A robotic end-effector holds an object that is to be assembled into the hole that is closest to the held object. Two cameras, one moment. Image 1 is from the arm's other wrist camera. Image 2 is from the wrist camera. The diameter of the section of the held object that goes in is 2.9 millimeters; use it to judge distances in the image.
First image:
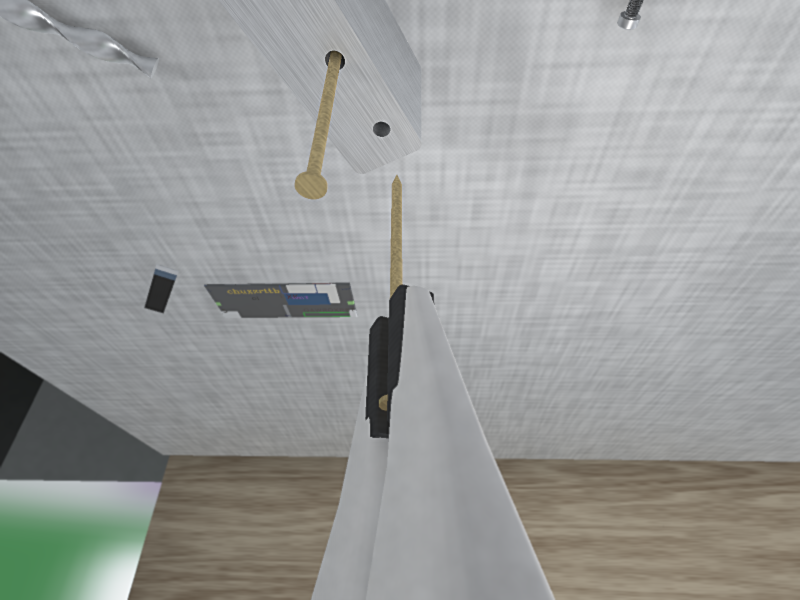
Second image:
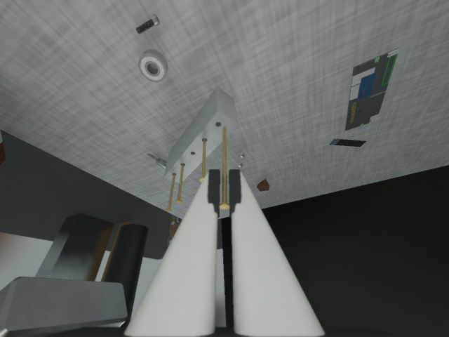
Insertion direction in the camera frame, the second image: [-0.06, -0.79, 0.61]
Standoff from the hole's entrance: 1.11 cm
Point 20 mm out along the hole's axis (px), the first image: [378, 175]
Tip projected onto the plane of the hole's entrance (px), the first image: [397, 150]
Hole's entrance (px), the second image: [218, 124]
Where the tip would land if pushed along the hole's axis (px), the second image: [223, 117]

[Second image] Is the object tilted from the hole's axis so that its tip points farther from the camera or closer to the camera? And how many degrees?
0 degrees

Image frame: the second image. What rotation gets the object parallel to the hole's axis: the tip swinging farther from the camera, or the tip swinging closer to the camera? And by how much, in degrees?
0 degrees
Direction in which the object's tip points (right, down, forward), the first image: [0.00, -0.79, 0.61]
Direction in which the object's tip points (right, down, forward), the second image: [0.00, -0.79, 0.61]

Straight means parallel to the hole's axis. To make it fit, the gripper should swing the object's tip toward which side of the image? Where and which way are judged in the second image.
Left

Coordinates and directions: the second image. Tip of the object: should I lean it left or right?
Left.
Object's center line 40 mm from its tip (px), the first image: [396, 281]
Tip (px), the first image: [396, 175]
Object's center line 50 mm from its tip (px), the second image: [224, 175]

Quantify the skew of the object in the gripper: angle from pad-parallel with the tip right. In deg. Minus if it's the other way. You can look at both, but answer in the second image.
0

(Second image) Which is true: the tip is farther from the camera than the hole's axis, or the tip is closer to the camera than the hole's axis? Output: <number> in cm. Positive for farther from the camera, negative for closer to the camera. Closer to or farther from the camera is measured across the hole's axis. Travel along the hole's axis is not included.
-0.70
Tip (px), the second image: [224, 125]
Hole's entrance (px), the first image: [381, 129]
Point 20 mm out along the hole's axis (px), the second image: [219, 139]
